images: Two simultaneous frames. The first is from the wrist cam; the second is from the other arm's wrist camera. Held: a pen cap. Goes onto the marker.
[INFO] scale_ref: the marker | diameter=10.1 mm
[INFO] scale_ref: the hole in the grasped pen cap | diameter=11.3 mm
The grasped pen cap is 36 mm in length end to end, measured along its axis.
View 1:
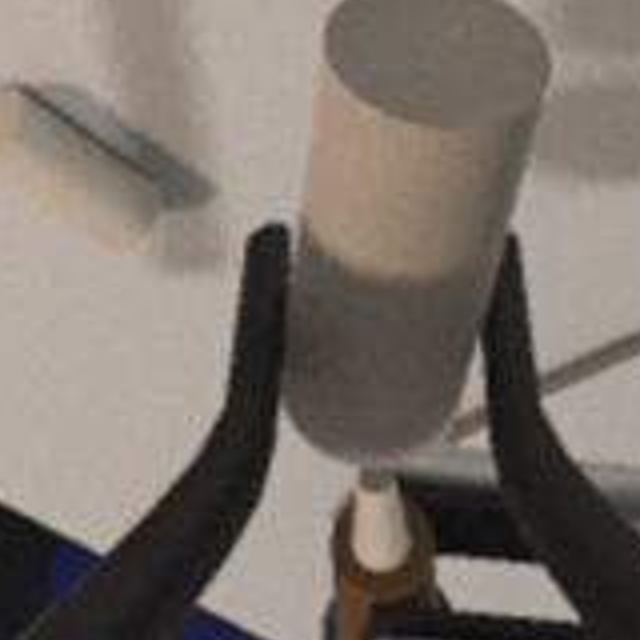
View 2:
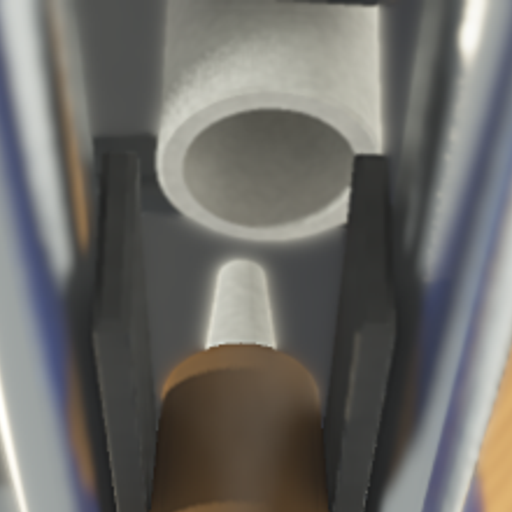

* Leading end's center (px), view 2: [269, 171]
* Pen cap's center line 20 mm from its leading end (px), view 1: [403, 216]
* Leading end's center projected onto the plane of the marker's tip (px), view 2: [270, 277]
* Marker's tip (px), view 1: [375, 476]
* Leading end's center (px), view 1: [369, 386]
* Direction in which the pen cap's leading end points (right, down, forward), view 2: [-0.03, 0.88, -0.47]
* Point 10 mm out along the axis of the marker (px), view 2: [242, 172]
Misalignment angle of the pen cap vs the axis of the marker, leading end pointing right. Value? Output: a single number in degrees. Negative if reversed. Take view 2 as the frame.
-0.8
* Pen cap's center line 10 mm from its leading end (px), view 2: [271, 57]
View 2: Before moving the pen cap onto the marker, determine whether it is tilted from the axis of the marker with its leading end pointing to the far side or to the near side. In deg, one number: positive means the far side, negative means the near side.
9.8
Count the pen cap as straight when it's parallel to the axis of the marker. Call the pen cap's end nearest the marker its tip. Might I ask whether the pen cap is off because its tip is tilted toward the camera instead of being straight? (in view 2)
No
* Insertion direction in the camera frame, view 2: [-0.02, 0.79, -0.61]
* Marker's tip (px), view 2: [241, 277]
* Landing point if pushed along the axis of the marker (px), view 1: [375, 457]
